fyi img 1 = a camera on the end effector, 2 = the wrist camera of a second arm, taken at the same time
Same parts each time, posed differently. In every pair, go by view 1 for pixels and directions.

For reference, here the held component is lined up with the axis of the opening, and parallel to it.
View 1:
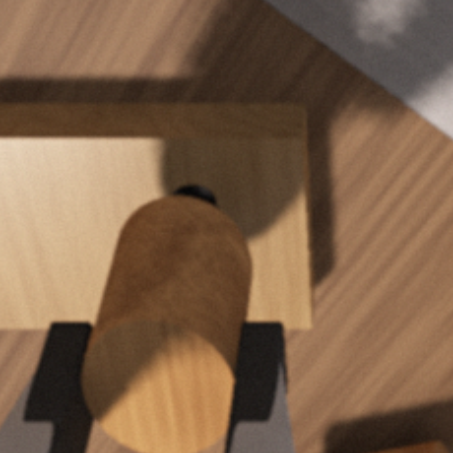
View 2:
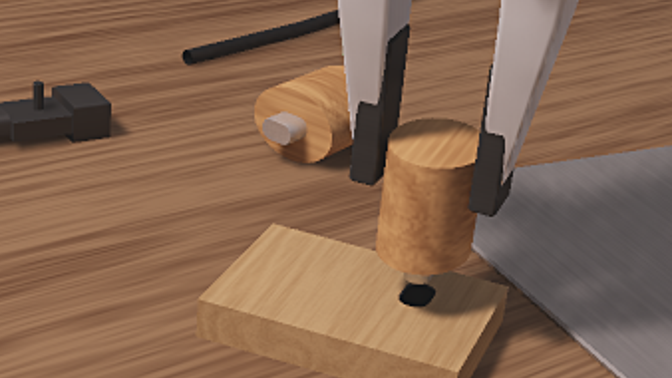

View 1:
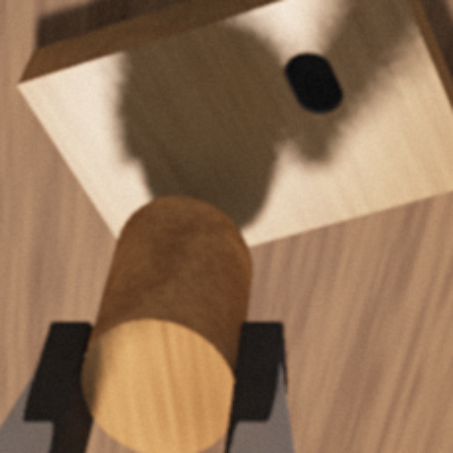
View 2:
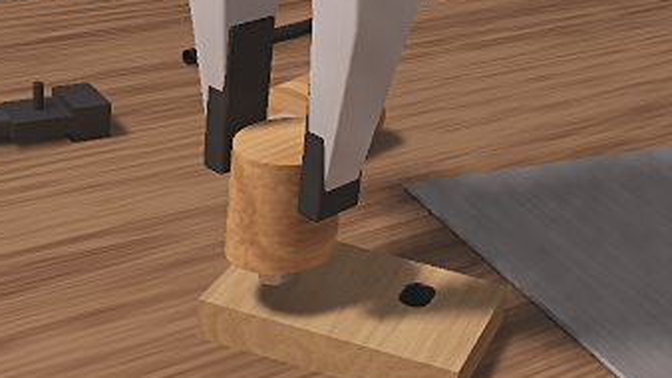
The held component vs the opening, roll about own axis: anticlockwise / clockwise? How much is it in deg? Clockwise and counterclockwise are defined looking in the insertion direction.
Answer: 20° clockwise

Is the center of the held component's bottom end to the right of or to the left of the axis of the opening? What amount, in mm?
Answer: 13 mm left

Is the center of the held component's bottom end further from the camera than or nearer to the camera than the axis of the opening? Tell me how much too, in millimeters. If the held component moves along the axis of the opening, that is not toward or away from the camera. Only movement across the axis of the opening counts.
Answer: 25 mm further

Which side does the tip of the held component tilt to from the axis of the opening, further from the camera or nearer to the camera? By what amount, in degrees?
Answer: 0°

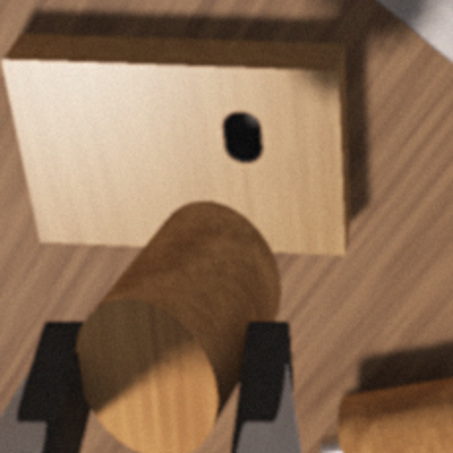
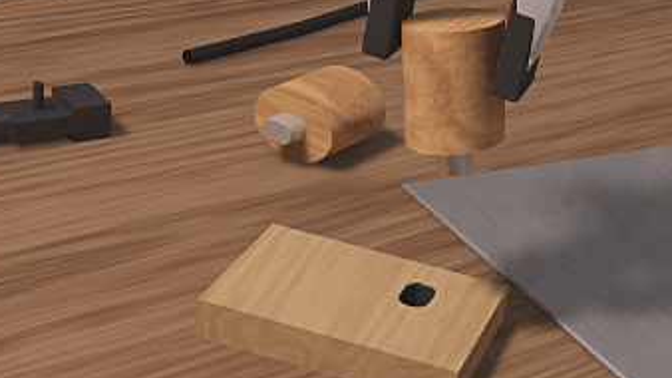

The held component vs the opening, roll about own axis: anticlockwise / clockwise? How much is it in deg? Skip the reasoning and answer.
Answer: 1° clockwise

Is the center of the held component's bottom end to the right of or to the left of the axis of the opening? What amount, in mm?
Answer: 4 mm right

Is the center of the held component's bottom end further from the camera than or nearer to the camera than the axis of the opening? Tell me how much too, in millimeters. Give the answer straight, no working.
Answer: 2 mm nearer

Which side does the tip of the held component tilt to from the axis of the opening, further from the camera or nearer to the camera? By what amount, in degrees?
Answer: 2° further

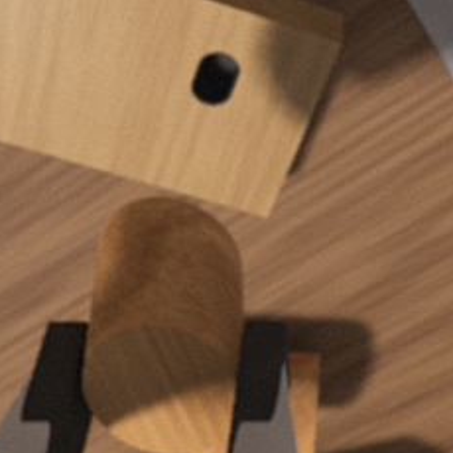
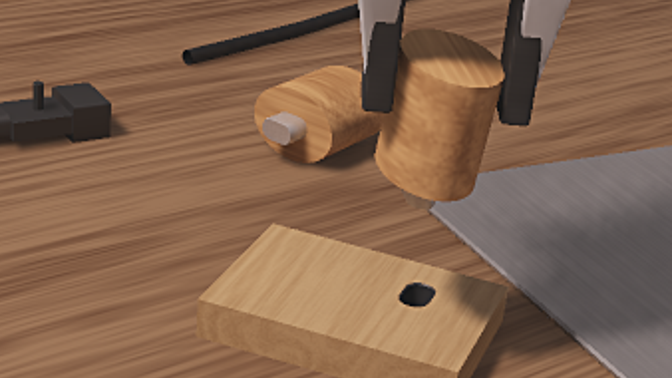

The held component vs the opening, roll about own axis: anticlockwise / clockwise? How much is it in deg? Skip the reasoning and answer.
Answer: 33° anticlockwise

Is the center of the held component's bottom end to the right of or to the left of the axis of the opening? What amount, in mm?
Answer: 1 mm left

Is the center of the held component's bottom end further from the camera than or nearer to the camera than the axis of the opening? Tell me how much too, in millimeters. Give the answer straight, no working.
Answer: 9 mm further

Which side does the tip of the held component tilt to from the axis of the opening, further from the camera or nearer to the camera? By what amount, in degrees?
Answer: 1° nearer

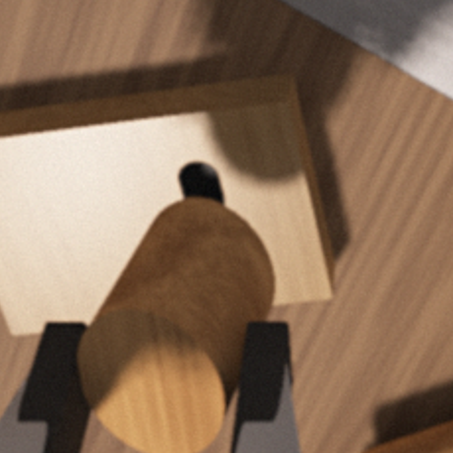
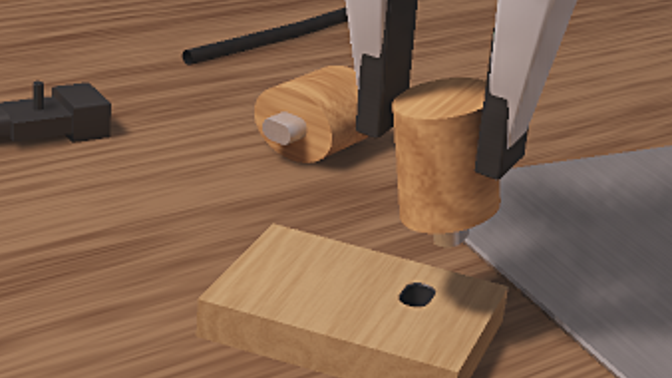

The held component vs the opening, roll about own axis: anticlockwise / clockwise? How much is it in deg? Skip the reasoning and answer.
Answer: 7° clockwise

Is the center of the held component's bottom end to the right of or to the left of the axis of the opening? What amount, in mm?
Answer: 5 mm right

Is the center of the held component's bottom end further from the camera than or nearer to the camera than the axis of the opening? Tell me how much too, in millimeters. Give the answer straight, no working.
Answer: 2 mm nearer

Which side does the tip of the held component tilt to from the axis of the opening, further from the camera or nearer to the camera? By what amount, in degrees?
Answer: 4° nearer
